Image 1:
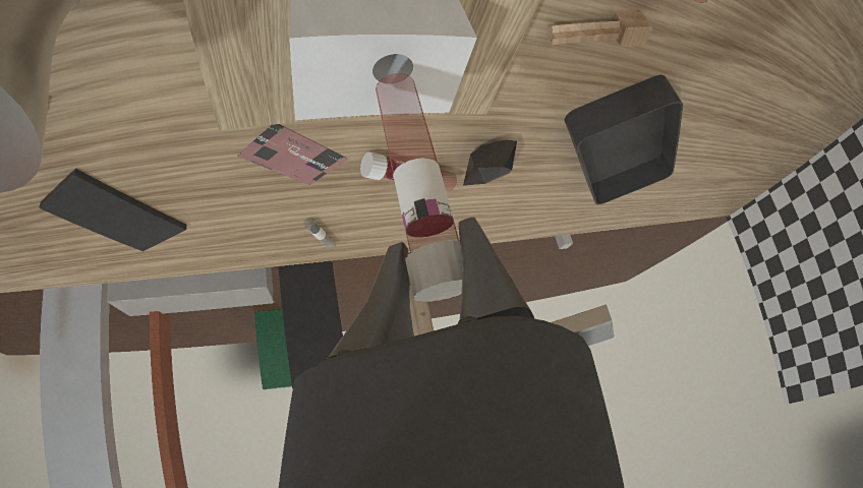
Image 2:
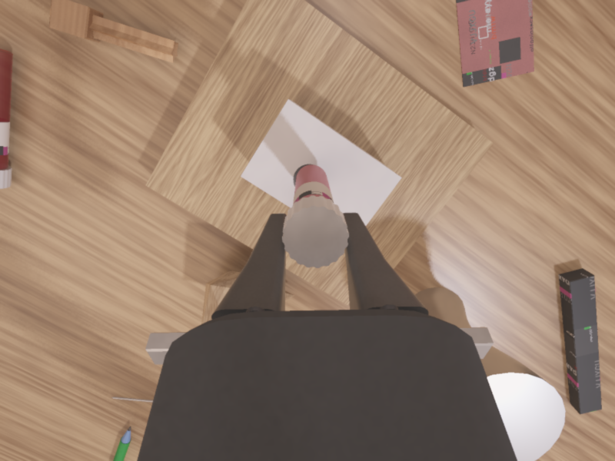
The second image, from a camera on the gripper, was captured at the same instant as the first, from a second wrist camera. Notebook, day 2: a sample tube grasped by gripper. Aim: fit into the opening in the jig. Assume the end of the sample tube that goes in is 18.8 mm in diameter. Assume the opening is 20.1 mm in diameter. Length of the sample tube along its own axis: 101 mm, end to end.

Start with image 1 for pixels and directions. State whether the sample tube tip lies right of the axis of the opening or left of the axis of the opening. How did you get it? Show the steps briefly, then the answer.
Tip at [395, 86], opening at [393, 69]
Gap along the axis ≈ 9.4 mm
Pushed straight in, it lands at [391, 73]
Its miss has a component of 1.8 px left
Scale that way ≈ 2.07 px/mm
Offset = 1.8 / 2.07 = 0.9 mm
Answer: Left

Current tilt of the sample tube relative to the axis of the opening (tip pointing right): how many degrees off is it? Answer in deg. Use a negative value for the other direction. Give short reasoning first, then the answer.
Tip at [395, 86]
50 mm back along its center line: [416, 172]
If it were straight, that would be at [415, 172]
The difference has a component of 1.4 px right
At about 2.46 px/mm, that's 1.4 / 2.46 = 0.6 mm
Its back end leans asin(0.6 / 50) = 1° that way, so its tip points left
Answer: -1

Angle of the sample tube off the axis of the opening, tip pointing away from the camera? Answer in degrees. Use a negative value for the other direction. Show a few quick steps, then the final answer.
Tip at [395, 86]
50 mm back along its center line: [416, 172]
If it were straight, that would be at [415, 172]
The difference has a component of 0.5 px closer to the camera
At about 1.27 px/mm, that's 0.5 / 1.27 = 0.4 mm
Its back end leans asin(0.4 / 50) = 0° that way
Answer: 0
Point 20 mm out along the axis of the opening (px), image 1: [399, 98]
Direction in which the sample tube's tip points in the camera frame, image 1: [-0.21, -0.90, 0.38]
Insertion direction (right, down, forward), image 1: [-0.20, -0.91, 0.37]
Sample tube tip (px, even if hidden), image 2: [311, 179]
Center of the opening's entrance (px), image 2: [308, 179]
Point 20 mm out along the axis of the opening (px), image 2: [309, 186]
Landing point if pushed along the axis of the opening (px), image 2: [311, 176]

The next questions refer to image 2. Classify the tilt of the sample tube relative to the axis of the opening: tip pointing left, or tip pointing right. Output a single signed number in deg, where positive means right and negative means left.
1

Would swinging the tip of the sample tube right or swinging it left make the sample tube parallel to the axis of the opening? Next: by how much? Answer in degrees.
Left, 1°
